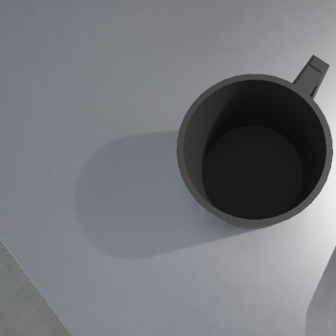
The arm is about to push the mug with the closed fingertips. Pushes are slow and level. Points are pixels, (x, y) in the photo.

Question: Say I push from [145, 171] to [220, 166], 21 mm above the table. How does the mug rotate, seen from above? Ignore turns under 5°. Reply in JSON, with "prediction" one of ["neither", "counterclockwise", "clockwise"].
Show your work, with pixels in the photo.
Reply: In the photo, it goes mostly right.
The center of mass is at [258, 157]. Projected to the push's height, it's at [257, 163].
The push's line passes through the center of mass.
Pushing right, through the center of mass, slides it with almost no turn.
Answer: {"prediction": "neither"}
